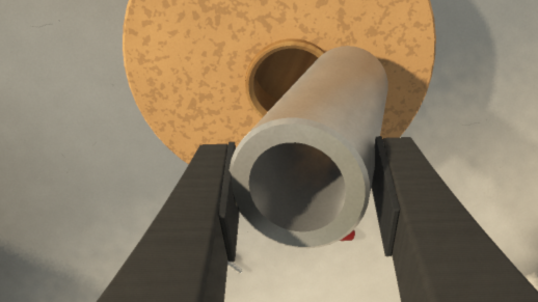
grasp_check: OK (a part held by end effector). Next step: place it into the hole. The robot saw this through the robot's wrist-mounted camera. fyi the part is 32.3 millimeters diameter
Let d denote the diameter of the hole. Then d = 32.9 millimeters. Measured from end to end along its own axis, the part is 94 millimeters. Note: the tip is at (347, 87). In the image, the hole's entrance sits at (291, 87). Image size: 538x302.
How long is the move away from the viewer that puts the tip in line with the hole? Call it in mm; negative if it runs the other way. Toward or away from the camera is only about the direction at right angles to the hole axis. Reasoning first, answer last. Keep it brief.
Tip at (347, 87), hole at (291, 87)
Gap along the axis ≈ 12.1 mm
Pushed straight in, it lands at (342, 74)
Its miss has a component of 1.2 px toward the viewer
Scale that way ≈ 2.17 px/mm
Offset = 1.2 / 2.17 = 0.6 mm
So: 0.6

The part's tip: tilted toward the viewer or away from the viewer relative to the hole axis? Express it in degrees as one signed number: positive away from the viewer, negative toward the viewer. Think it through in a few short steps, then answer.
Tip at (347, 87)
50 mm back along its center line: (327, 126)
If it were straight, that would be at (369, 157)
The difference has a component of 33.8 px toward the viewer
At about 2.7 px/mm, that's 33.8 / 2.7 = 12.5 mm
Its back end leans asin(12.5 / 50) = 14° that way, so its tip points away from the viewer
So: 14

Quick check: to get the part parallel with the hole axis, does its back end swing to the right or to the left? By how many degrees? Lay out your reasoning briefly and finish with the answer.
Tip at (347, 87)
50 mm back along its center line: (327, 126)
If it were straight, that would be at (369, 157)
The difference has a component of 35.6 px to the left
At about 3.26 px/mm, that's 35.6 / 3.26 = 10.9 mm
Its back end leans asin(10.9 / 50) = 13° that way, so its tip points to the right
So: Right, 13 degrees

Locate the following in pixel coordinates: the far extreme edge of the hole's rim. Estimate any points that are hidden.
(300, 120)

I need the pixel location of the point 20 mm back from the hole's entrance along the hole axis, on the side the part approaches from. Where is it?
(294, 109)

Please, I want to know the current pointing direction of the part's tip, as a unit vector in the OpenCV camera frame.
[0.22, -0.42, 0.88]

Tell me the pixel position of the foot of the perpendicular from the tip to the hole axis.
(293, 100)
